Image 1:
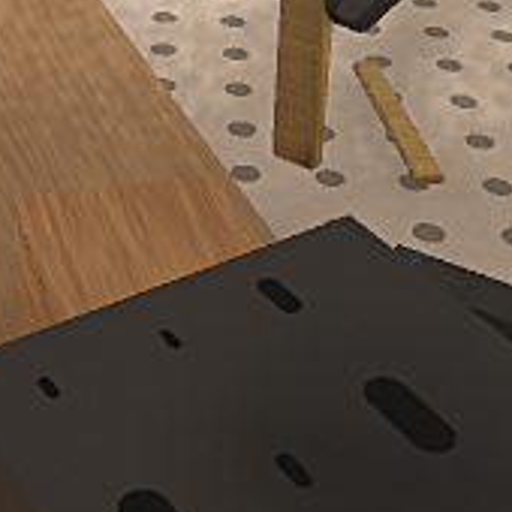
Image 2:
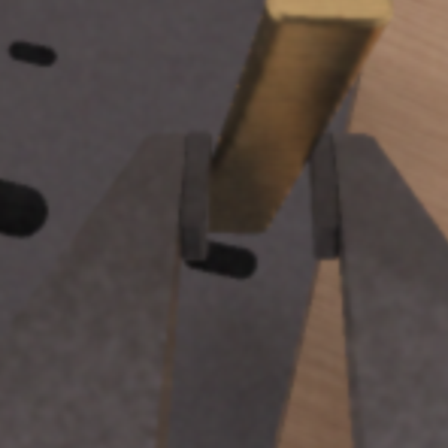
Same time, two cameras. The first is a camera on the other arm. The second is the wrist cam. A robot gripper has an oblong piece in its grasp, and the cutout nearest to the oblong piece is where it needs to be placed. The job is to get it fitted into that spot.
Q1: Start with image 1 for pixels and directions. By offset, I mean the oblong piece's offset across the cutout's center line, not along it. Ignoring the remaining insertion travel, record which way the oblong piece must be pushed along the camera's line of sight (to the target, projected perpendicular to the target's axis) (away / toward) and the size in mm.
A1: Toward, 3 mm
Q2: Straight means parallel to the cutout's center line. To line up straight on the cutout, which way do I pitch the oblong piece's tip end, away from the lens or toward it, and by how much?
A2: Away from the lens, 5.9°
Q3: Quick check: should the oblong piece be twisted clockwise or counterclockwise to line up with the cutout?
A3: clockwise
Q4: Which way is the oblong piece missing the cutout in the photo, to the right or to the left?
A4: It's missing it to the left.
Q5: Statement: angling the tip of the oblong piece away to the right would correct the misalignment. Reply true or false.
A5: false
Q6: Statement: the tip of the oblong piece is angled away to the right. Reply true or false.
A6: true
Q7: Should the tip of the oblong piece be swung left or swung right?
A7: It should be swung left.
